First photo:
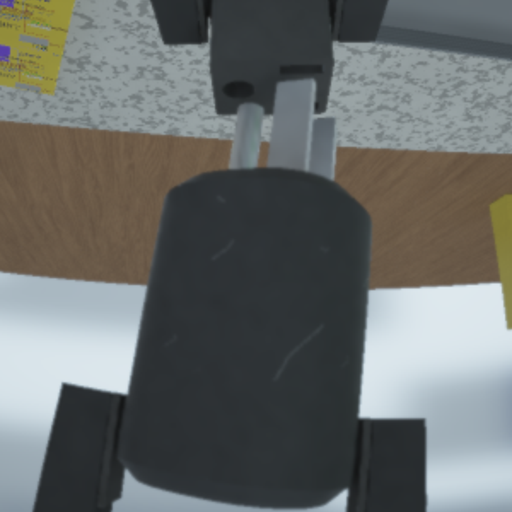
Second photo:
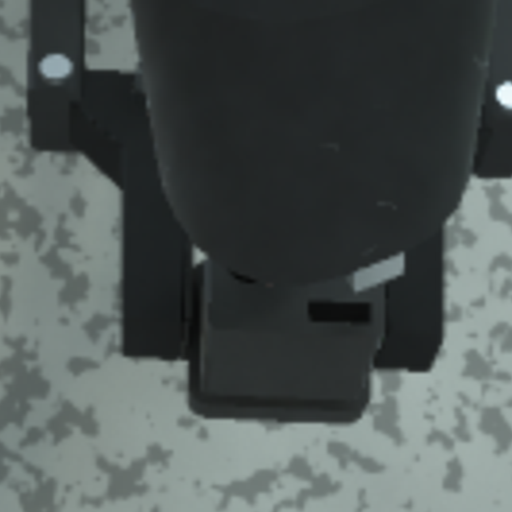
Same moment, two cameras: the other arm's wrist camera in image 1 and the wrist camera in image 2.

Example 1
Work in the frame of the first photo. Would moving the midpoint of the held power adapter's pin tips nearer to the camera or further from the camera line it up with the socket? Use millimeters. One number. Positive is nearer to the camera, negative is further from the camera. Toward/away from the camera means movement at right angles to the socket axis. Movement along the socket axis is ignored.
0.1
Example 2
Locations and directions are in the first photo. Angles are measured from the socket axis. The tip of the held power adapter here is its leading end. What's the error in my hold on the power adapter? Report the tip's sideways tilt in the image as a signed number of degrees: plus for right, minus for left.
8°
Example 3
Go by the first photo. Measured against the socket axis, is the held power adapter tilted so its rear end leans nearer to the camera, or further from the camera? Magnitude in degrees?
1° nearer
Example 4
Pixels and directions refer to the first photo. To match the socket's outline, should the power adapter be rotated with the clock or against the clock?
with
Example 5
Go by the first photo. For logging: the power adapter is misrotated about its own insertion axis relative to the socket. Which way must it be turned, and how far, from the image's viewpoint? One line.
clockwise 23 degrees
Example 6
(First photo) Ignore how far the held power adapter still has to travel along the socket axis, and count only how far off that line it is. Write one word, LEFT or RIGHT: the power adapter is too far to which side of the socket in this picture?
RIGHT
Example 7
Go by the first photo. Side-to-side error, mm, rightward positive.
1.7 mm
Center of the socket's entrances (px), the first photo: (271, 89)
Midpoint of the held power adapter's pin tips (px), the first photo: (281, 104)
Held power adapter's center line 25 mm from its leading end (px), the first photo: (265, 238)
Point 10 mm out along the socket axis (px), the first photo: (272, 139)
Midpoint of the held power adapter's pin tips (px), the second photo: (314, 252)
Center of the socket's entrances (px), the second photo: (297, 263)
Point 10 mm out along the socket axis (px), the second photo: (307, 221)
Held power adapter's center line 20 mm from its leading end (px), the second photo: (314, 158)
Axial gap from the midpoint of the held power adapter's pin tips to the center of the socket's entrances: 3.1 mm
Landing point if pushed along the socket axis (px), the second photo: (311, 264)
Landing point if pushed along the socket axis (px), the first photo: (281, 89)
